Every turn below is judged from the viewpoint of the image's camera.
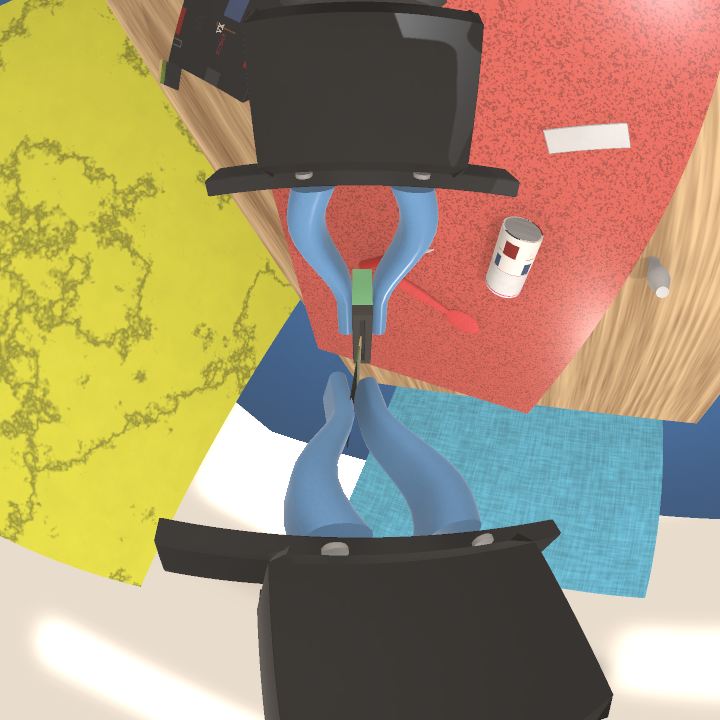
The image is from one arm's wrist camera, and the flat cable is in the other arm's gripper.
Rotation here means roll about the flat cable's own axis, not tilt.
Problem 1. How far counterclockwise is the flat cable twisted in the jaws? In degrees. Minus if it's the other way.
19
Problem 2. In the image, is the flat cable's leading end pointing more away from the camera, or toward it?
away
